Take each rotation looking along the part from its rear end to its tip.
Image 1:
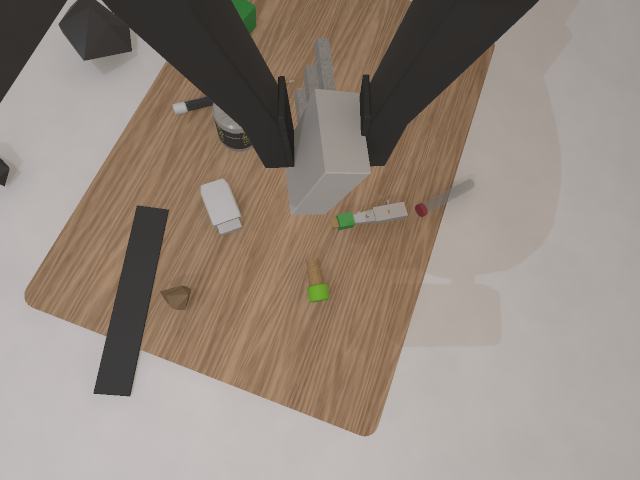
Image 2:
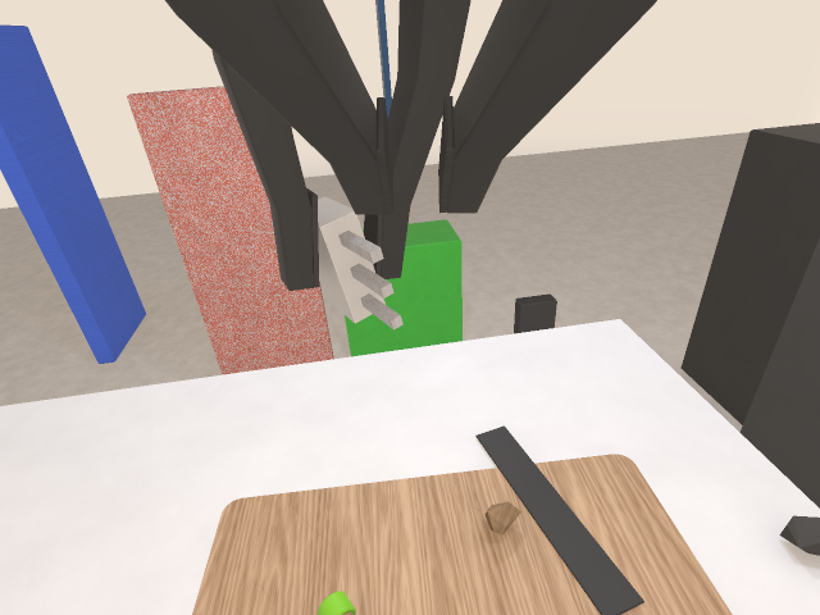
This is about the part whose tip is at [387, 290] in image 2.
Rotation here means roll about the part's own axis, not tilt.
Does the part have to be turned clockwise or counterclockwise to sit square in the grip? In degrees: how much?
Counterclockwise, 19°

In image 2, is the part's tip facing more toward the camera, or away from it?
Toward
